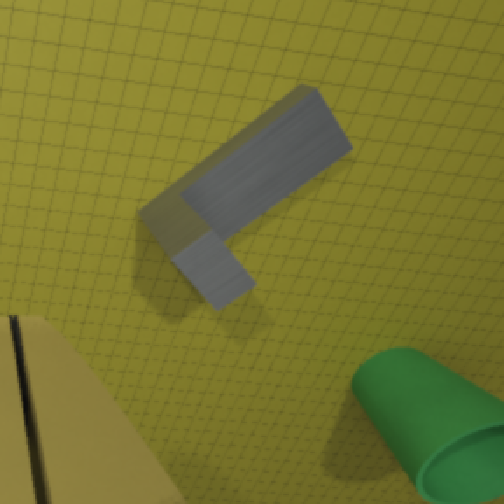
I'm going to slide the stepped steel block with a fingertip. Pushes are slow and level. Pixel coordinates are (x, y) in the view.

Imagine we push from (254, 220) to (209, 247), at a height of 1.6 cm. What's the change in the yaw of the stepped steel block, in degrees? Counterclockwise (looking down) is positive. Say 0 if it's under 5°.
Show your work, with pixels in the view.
In the view, it goes mostly left.
The center of mass is at (222, 210).
The push's line passes below the center of mass.
Pushing left, below the center of mass, turns it clockwise.
Answer: -24
